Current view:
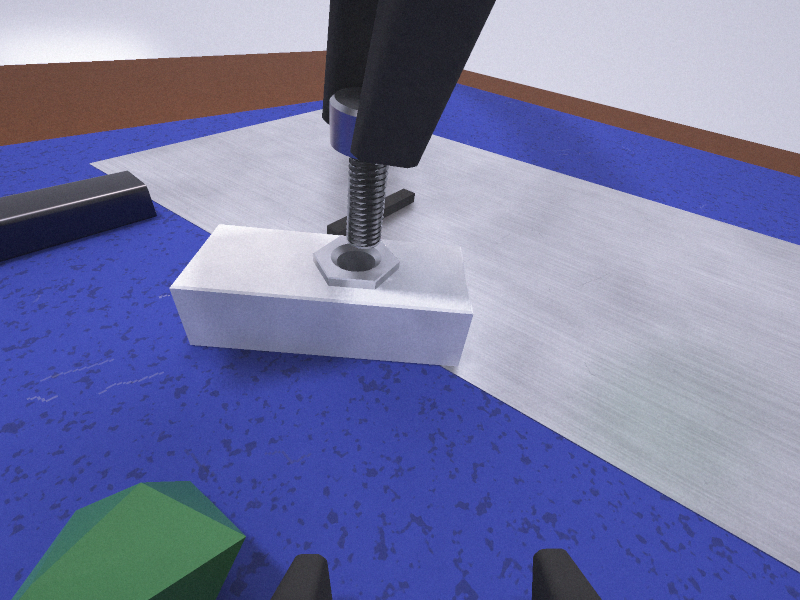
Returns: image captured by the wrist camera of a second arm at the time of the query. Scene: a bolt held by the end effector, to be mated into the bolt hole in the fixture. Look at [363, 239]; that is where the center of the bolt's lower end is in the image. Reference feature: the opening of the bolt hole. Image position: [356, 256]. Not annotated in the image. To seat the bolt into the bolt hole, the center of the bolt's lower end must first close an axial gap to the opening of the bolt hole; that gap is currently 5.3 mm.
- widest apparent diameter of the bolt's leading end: 34 px
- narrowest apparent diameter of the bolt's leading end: 20 px
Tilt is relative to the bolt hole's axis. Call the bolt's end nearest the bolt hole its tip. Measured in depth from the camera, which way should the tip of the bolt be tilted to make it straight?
Toward the camera
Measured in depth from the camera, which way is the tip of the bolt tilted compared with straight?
Away from the camera
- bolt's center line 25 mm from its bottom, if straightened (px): [366, 168]
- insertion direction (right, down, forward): [-0.09, 0.77, 0.64]
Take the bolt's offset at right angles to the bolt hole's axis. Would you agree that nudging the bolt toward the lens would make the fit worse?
No
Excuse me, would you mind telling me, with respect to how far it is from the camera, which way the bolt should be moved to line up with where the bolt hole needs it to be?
Nearer the camera
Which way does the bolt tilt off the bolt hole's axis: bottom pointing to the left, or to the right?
left
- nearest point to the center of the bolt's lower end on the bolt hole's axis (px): [356, 243]
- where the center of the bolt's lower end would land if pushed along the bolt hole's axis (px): [362, 252]
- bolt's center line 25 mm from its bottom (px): [368, 170]
